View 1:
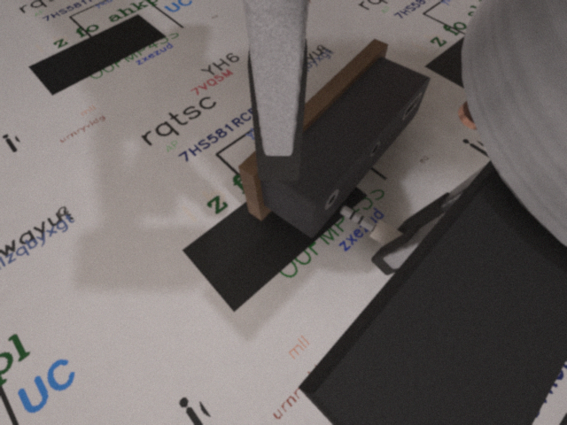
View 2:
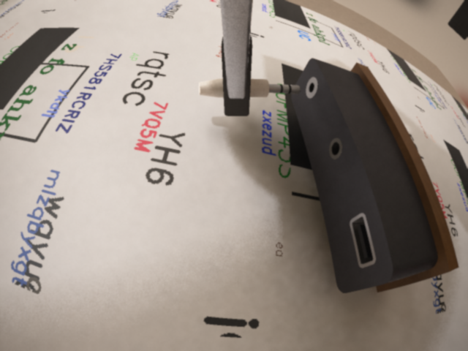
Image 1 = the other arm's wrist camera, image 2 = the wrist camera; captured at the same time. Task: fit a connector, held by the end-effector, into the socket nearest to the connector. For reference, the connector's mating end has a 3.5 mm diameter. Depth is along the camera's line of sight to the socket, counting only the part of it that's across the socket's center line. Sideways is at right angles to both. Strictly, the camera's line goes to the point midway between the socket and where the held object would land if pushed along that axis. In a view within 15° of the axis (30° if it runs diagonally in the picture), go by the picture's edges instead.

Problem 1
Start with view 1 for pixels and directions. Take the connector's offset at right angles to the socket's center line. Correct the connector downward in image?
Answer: No

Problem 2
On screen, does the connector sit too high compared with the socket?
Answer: No

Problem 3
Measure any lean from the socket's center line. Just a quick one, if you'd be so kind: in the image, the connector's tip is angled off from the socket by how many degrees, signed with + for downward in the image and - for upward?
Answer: +2°

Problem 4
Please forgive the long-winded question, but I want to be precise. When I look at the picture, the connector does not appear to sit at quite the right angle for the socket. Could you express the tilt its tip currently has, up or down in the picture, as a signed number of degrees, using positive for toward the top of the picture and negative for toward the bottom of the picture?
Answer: -2°

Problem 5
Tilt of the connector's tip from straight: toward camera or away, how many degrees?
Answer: Toward, 9°

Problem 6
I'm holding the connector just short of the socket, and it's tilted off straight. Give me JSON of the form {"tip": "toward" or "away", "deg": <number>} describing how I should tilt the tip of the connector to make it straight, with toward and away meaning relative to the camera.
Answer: {"tip": "away", "deg": 9}

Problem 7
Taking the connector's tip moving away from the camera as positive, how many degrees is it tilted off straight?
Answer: -9°

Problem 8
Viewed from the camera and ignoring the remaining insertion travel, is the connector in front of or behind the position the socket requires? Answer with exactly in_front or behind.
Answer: behind

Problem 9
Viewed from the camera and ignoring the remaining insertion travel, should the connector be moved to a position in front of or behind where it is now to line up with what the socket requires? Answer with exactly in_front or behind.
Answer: in_front
